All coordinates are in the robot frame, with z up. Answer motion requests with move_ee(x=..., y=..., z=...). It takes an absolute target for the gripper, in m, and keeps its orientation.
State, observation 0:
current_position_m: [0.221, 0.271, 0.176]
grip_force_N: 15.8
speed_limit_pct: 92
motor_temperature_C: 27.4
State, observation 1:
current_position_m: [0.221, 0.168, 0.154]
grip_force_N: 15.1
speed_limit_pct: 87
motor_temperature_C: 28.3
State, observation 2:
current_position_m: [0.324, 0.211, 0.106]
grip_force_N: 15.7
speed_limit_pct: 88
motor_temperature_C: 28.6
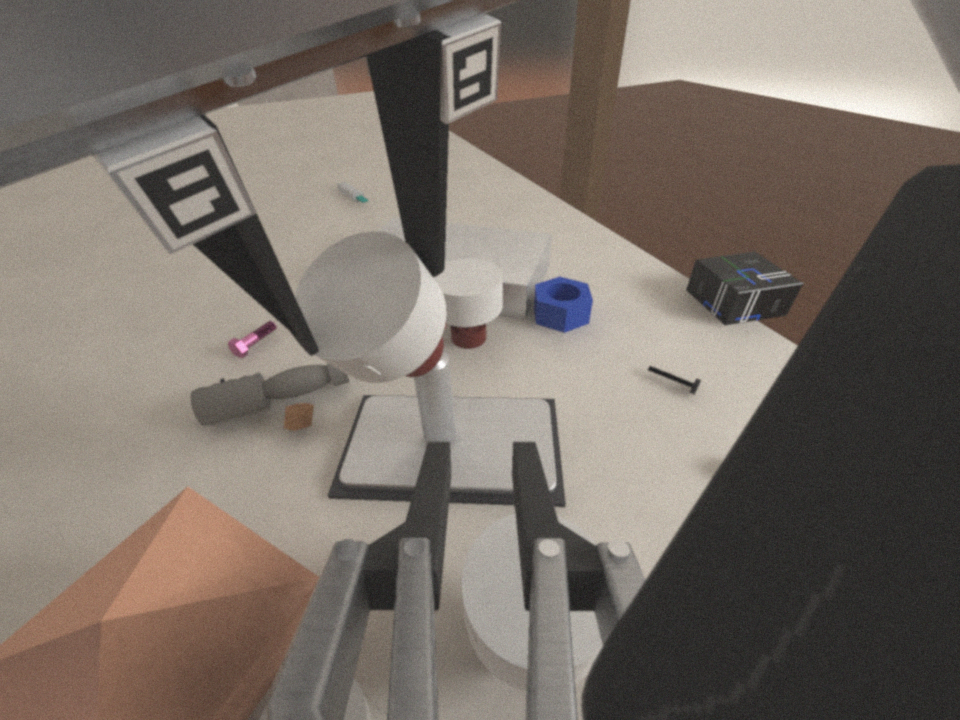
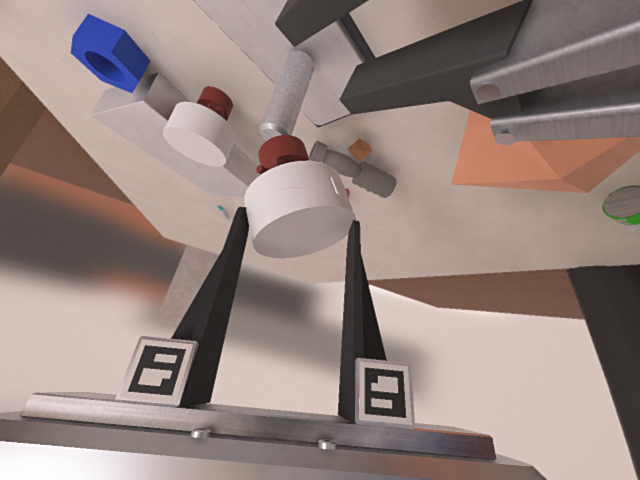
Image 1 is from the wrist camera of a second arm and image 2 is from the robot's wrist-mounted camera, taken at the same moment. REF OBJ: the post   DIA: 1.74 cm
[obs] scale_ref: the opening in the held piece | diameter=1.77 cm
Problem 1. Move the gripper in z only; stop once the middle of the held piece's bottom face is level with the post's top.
move_ee(x=0.324, y=0.211, z=0.096)

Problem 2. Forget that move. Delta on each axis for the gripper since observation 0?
[0.103, -0.060, -0.070]
